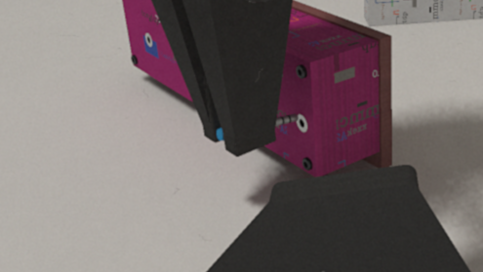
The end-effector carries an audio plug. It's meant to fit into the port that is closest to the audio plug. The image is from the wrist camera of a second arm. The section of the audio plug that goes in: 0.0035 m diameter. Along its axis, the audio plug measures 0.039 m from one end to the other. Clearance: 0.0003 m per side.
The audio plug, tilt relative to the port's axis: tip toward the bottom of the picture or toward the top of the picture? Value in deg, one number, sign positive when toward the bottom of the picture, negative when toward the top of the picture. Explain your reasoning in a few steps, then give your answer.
Tip at [296, 117]
30 mm back along its center line: [237, 130]
If it were straight, that would be at [238, 137]
The difference has a component of 7.0 px toward the top of the picture
At about 2.38 px/mm, that's 7.0 / 2.38 = 2.9 mm
Its back end leans asin(2.9 / 30) = 6° that way, so its tip points toward the bottom of the picture
Answer: +6

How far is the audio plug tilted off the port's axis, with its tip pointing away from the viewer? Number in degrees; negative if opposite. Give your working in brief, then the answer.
If it were straight, the audio plug would be seen about 60° from end-on
It's seen about 58° from end-on
Its back end leans 60 - 58 = 2° toward the viewer, so its tip points away from the viewer
Answer: +2

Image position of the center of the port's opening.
[301, 123]

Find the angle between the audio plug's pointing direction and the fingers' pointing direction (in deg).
82

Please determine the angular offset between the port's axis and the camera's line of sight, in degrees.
59

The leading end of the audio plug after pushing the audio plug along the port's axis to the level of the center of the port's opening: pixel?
[301, 115]
